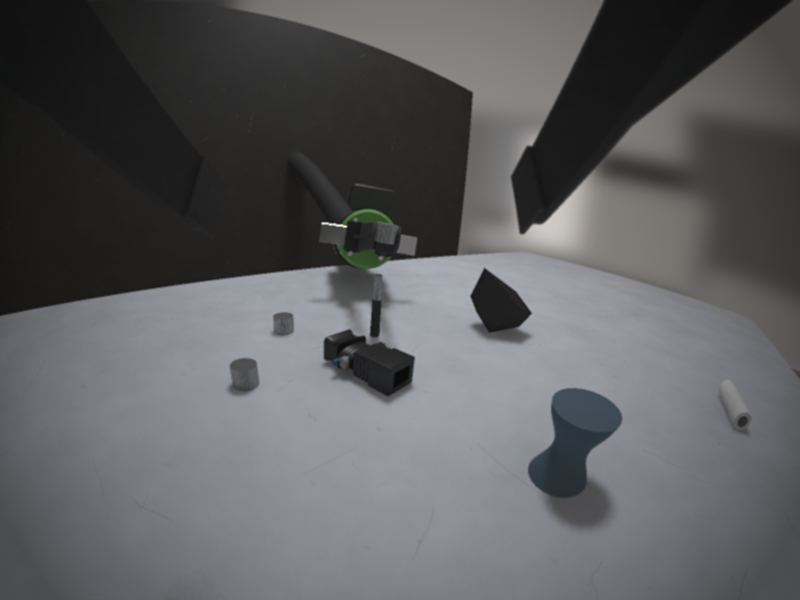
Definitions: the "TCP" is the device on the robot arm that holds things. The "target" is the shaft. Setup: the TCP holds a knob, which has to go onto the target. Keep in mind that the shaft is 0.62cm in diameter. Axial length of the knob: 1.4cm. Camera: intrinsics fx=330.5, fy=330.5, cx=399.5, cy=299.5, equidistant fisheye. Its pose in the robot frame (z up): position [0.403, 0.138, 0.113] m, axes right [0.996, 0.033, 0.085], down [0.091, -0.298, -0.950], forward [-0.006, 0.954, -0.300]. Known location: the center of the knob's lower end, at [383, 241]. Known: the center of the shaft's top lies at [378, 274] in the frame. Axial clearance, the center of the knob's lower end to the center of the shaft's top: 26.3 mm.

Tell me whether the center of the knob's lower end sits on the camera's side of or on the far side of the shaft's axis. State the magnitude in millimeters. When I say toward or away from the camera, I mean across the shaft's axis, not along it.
Can't tell exactly from this view: probably between 5.0 mm to the camera's side and 10.0 mm to the far side. A closer look or another angle would help.
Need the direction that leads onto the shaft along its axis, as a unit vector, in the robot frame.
[0.00, 0.00, -1.00]
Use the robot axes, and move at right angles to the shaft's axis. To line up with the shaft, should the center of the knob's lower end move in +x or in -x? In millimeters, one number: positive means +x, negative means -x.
-2.2
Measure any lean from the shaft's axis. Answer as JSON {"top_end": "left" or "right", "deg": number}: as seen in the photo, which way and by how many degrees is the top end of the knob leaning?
{"top_end": "right", "deg": 7}
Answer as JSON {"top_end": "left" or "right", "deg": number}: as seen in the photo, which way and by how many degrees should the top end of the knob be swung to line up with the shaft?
{"top_end": "left", "deg": 7}
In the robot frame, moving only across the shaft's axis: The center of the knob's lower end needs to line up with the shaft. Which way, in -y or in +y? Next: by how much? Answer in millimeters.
Hard to tell from this view: probably between 5.0 mm -y and 9.0 mm +y. I'd look again from closer, or from another side.
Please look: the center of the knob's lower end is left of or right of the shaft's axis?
right
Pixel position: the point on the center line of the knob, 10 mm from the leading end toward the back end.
[386, 229]
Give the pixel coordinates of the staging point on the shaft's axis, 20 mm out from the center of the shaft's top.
[380, 249]
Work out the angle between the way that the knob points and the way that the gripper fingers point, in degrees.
99°
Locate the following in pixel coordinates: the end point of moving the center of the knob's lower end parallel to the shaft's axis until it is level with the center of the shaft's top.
[381, 274]
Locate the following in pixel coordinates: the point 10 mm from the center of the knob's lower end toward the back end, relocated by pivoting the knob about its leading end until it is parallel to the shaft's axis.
[384, 229]
